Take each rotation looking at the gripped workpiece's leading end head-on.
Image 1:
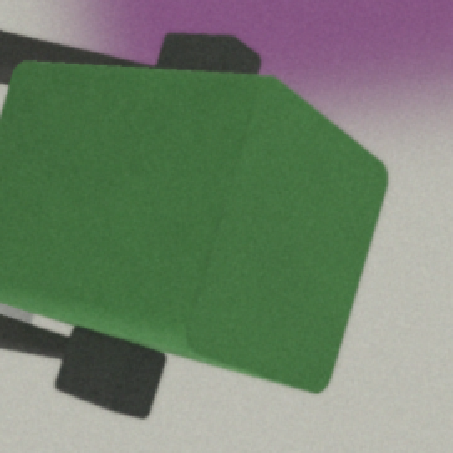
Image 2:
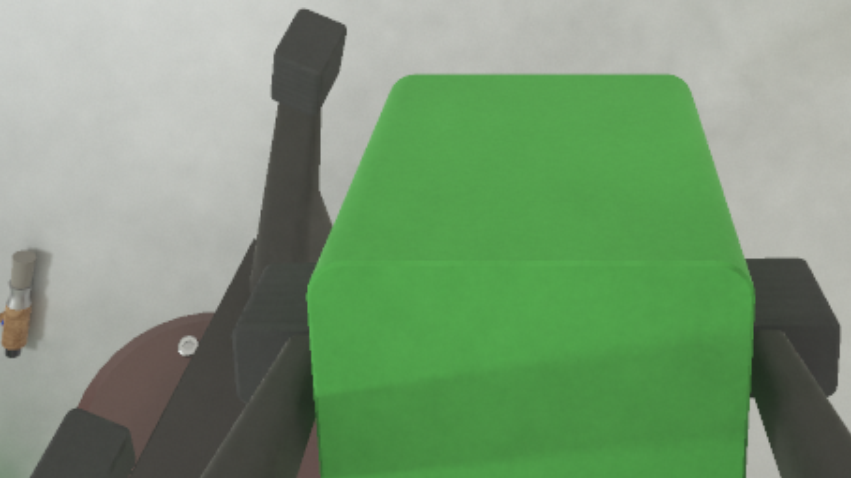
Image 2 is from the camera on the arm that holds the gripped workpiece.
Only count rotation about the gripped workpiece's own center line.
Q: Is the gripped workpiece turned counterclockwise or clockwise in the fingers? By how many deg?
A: 0°
